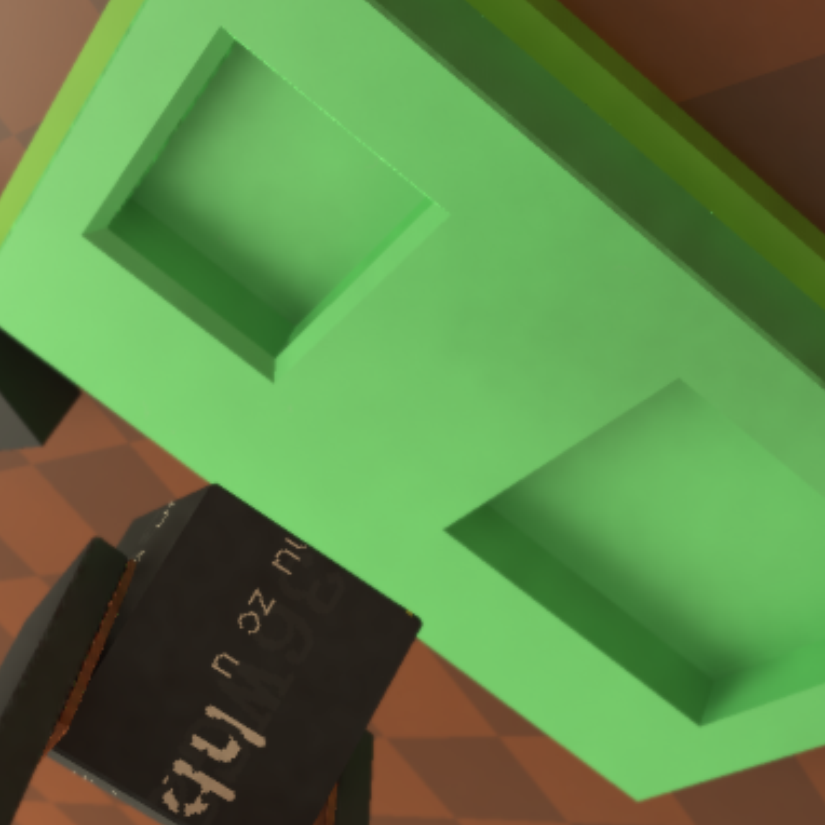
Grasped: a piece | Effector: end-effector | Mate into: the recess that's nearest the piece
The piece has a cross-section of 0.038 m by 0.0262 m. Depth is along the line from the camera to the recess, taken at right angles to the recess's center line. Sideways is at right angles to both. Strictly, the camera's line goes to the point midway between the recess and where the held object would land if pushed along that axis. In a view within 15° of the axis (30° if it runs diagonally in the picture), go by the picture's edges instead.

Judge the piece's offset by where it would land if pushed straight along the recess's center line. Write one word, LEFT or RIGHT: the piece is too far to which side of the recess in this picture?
RIGHT
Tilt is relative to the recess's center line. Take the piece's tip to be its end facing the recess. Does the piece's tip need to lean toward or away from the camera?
It needs to lean away from the camera.
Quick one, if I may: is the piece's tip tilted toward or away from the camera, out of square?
Toward
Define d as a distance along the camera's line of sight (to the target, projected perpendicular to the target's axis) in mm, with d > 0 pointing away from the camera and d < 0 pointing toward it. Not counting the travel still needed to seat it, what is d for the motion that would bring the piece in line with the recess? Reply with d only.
-6.4
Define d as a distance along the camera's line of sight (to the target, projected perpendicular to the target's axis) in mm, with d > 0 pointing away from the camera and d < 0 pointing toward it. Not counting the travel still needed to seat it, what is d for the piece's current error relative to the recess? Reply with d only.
6.4
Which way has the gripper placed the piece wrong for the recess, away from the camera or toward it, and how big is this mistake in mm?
Away from the camera, 6.4 mm.
